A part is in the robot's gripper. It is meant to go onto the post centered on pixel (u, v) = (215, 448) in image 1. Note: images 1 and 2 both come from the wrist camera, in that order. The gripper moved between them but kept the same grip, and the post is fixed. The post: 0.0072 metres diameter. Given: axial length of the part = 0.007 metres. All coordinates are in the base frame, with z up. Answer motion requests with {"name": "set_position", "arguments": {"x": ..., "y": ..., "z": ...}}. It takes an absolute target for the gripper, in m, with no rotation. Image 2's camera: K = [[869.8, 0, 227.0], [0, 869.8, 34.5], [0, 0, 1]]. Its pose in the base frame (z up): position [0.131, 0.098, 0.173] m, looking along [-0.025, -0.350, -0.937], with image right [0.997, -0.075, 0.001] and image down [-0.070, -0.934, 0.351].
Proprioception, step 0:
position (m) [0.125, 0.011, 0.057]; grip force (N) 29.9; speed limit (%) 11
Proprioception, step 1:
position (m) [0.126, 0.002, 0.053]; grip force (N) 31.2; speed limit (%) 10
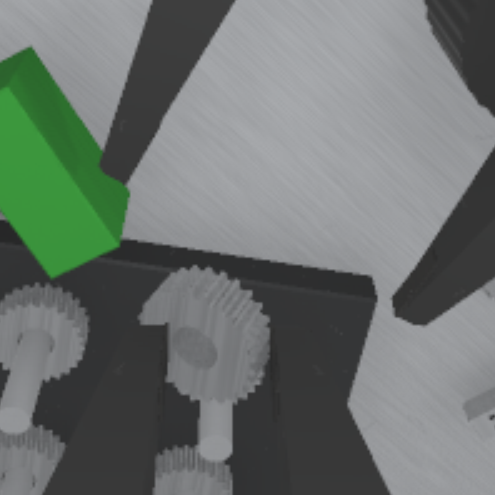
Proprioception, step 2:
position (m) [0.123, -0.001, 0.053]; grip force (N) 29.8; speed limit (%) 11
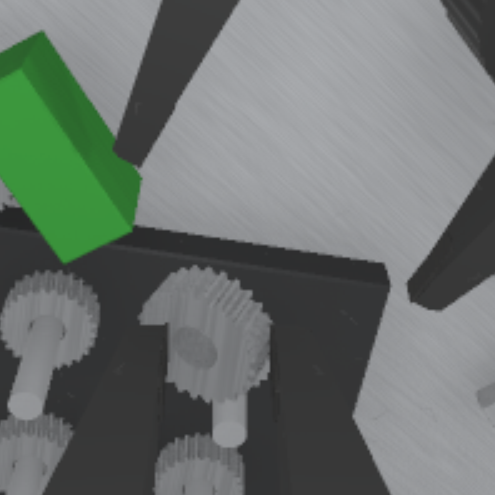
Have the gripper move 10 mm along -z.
{"name": "set_position", "arguments": {"x": 0.123, "y": -0.001, "z": 0.043}}

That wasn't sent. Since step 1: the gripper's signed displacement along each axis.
[-0.003, -0.003, 0.000]
